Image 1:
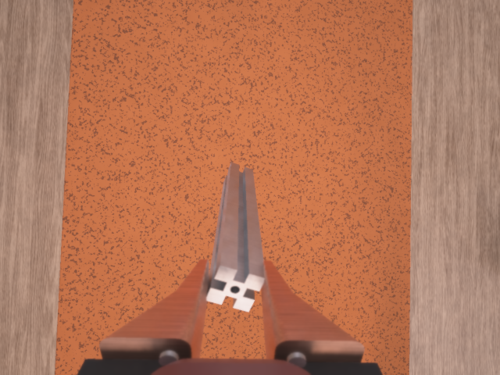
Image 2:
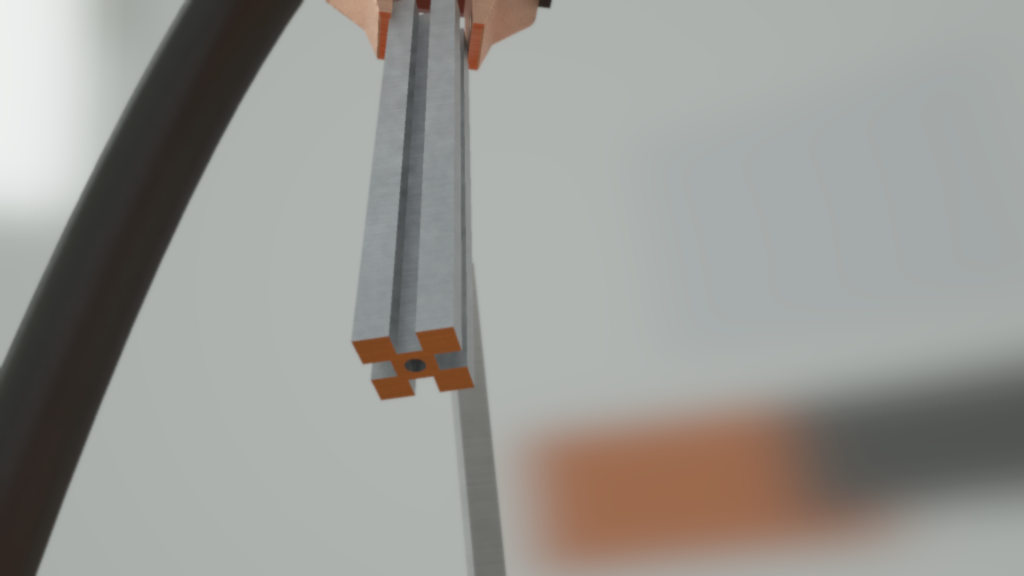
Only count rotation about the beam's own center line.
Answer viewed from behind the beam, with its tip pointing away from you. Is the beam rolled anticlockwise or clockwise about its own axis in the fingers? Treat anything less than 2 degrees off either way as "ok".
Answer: Clockwise
